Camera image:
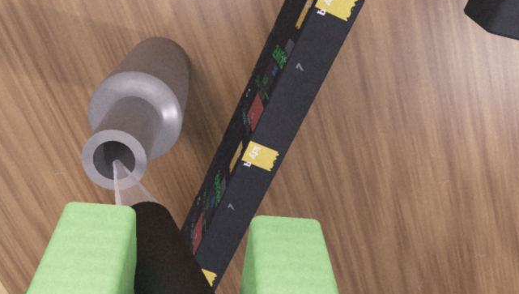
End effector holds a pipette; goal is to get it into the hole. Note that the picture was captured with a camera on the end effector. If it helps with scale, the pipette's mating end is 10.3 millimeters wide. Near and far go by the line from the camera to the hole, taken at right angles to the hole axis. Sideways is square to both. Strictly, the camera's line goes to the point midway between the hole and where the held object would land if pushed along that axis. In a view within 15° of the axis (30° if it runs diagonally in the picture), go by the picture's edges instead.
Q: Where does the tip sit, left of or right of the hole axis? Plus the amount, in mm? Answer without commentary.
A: 1.0 mm right

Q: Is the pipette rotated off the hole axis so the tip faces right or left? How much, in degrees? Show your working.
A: Tip at [116, 163]
50 mm back along its center line: [164, 272]
If it were straight, that would be at [59, 283]
The difference has a component of 89.6 px right
At about 6.14 px/mm, that's 89.6 / 6.14 = 14.6 mm
Its rear end leans asin(14.6 / 50) = 17° that way, so its tip points left
Final answer: 17 deg left

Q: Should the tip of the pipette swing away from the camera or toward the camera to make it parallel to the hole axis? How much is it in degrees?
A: 9 deg toward

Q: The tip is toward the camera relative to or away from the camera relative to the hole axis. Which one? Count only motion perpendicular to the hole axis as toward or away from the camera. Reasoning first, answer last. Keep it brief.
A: Tip at [116, 163], hole at [114, 160]
Gap along the axis ≈ 7.0 mm
Pushed straight in, it lands at [121, 153]
Its miss has a component of 9.8 px toward the camera
Scale that way ≈ 3.37 px/mm
Offset = 9.8 / 3.37 = 2.9 mm
Final answer: Toward

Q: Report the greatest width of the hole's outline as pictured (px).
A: 43

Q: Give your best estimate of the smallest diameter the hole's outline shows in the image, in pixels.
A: 38

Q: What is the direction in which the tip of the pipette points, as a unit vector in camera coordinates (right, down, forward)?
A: [-0.33, -0.37, 0.87]

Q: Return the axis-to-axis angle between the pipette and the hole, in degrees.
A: 19
